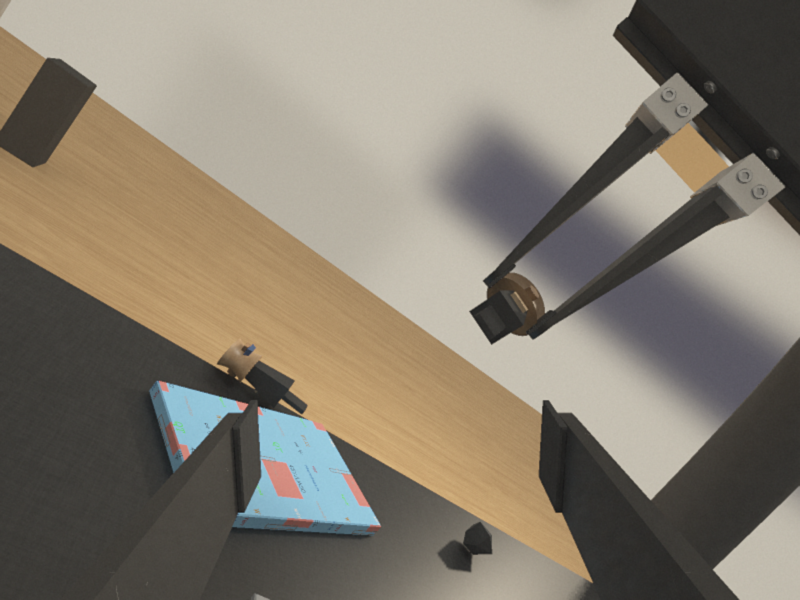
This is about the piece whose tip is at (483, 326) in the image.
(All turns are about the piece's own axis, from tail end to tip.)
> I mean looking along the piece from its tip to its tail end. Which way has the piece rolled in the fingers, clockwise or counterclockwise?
clockwise
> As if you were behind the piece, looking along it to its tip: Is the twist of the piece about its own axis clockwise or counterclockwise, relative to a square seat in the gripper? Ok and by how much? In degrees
counterclockwise, 6 degrees
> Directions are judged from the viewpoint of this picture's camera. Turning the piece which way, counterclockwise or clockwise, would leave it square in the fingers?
counterclockwise
